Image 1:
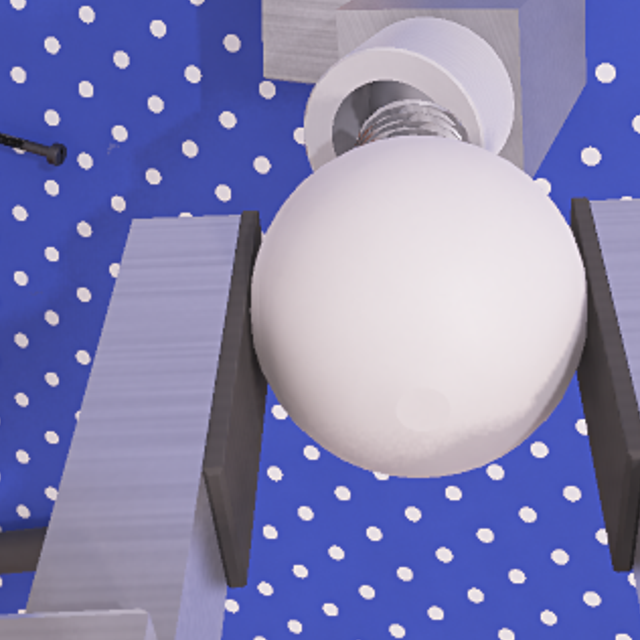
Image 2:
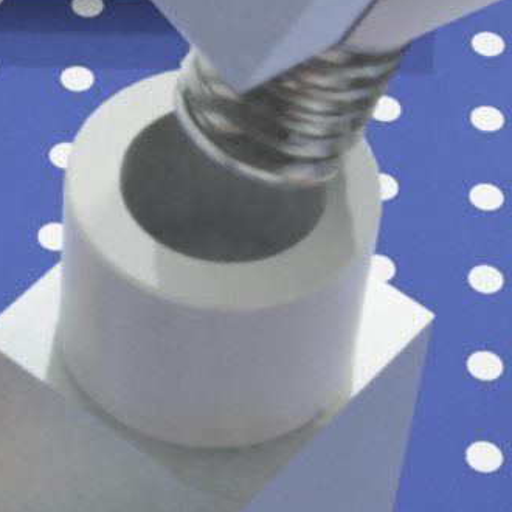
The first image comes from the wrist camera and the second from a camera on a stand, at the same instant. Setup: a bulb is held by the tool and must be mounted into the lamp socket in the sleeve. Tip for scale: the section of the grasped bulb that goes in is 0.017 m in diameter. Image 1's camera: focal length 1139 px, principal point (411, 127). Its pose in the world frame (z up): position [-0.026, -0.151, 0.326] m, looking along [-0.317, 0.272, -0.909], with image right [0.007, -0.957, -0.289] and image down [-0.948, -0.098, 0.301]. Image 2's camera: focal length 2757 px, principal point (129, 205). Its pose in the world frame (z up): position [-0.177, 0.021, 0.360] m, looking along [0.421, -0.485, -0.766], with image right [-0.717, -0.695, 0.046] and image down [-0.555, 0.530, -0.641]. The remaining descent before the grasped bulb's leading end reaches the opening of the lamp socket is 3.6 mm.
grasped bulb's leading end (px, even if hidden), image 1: (412, 150)
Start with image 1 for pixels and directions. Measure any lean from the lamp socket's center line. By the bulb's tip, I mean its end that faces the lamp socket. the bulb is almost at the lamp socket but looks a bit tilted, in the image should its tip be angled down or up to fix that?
its tip should be angled down.
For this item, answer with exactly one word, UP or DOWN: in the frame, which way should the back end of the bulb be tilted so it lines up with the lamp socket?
UP
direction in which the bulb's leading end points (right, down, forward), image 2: [-0.33, 0.71, 0.62]
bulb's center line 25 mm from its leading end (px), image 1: (416, 239)
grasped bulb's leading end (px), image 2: (258, 126)
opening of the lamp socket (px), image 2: (224, 181)
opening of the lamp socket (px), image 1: (391, 140)
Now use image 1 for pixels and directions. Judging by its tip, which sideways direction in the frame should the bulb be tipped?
Right
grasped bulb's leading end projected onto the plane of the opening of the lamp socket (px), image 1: (419, 142)
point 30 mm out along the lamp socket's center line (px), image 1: (316, 217)
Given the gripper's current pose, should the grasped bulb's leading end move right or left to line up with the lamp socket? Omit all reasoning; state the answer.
left
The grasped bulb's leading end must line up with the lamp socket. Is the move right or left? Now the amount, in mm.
left, 4 mm
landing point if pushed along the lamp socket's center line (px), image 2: (255, 153)
